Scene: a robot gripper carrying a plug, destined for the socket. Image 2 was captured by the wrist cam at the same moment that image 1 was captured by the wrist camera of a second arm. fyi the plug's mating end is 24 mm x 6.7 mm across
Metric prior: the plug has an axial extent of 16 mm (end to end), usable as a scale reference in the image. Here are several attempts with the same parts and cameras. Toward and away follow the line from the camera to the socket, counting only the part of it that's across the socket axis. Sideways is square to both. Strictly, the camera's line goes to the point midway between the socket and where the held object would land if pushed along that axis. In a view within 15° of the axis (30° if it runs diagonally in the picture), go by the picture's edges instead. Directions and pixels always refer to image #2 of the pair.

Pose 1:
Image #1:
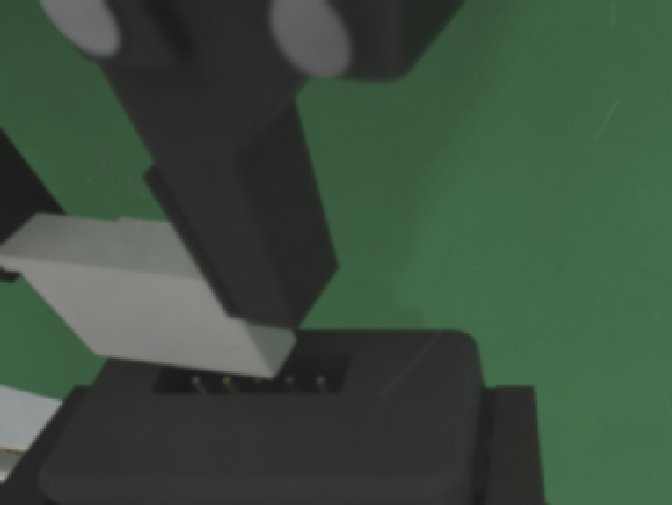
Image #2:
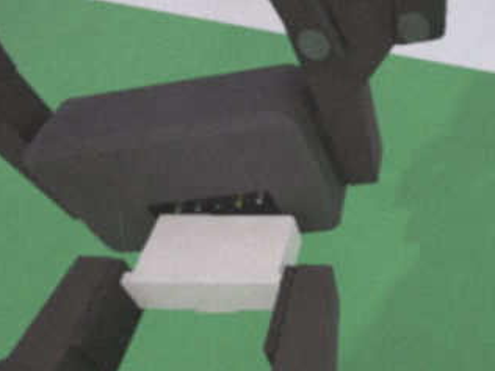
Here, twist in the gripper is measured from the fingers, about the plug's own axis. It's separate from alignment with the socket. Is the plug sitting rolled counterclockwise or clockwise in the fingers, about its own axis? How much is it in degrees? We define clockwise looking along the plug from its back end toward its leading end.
3 degrees counterclockwise
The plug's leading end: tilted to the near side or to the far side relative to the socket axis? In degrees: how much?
0 degrees
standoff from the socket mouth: 0.50 cm

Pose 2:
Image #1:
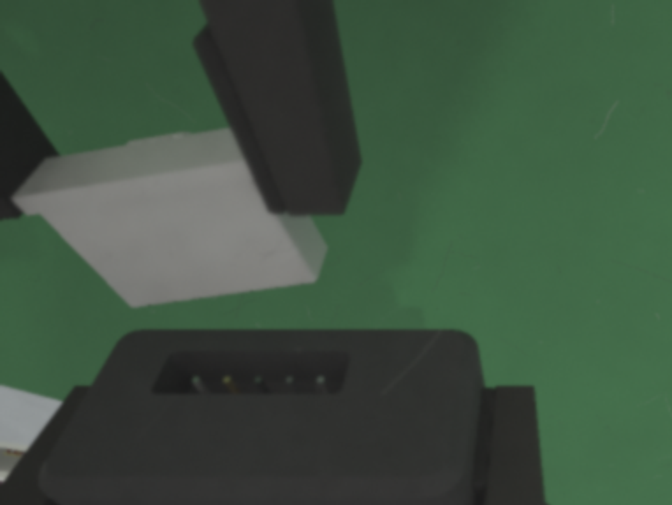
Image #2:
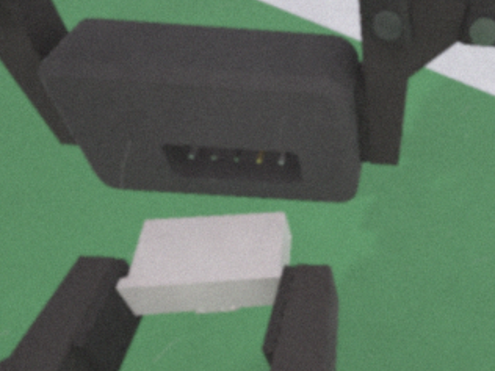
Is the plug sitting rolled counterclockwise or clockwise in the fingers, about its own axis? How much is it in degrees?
0 degrees
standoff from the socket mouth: 1.17 cm

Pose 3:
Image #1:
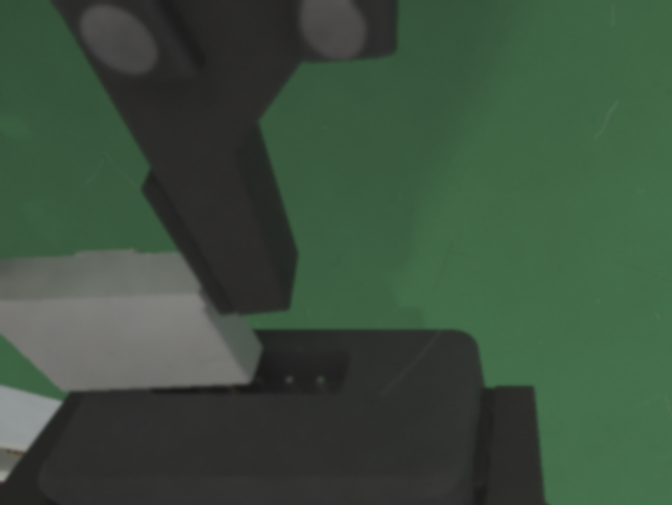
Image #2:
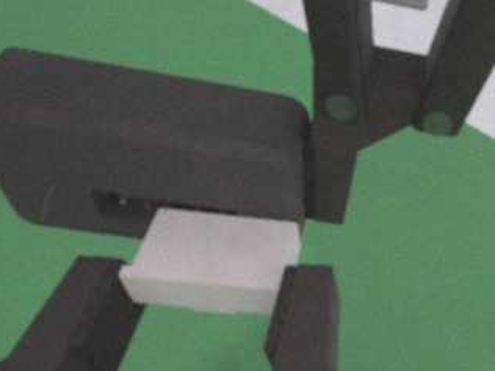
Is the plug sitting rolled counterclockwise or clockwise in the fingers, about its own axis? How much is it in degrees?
6 degrees clockwise
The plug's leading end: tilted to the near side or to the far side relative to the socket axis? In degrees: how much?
0 degrees
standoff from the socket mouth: 0.08 cm

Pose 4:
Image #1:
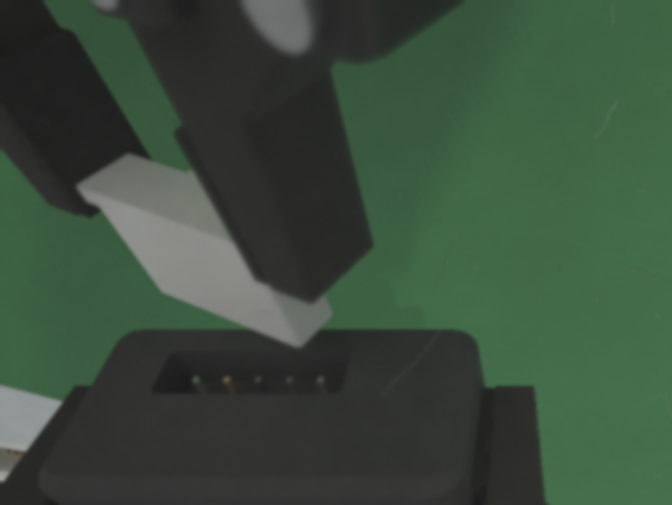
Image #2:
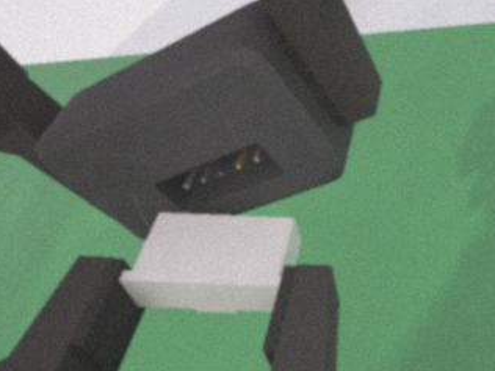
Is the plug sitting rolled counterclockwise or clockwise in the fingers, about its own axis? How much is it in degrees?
0 degrees
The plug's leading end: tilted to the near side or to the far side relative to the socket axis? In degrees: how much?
1 degree to the far side
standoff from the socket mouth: 0.66 cm

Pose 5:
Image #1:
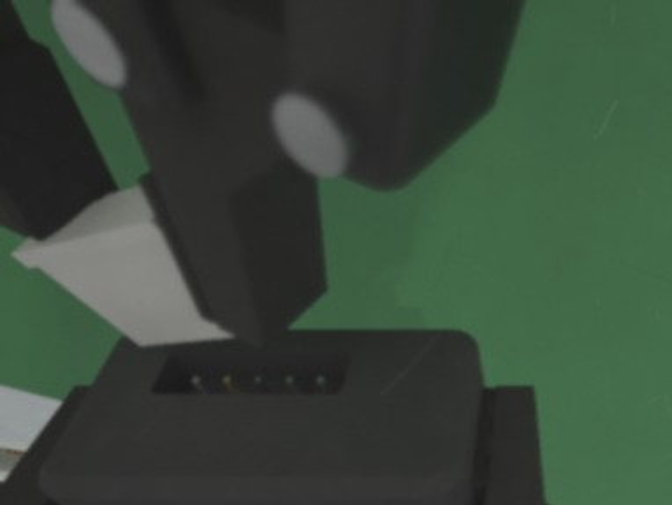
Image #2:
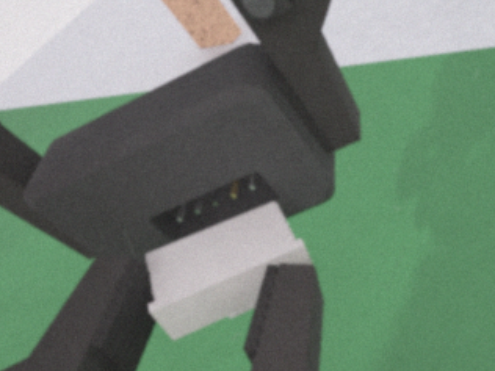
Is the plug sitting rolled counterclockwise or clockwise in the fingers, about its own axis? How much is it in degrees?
11 degrees counterclockwise
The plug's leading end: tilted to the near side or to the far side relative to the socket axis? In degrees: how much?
14 degrees to the far side
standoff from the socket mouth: 0.83 cm

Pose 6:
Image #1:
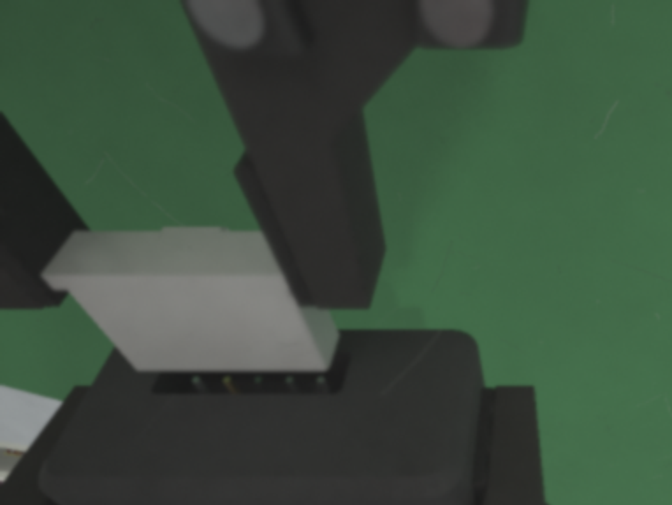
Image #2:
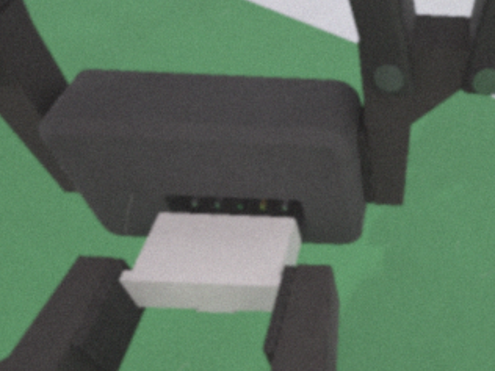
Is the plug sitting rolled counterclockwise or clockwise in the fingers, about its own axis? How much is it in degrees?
0 degrees
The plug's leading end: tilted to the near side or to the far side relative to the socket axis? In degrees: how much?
0 degrees
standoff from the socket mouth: 0.39 cm
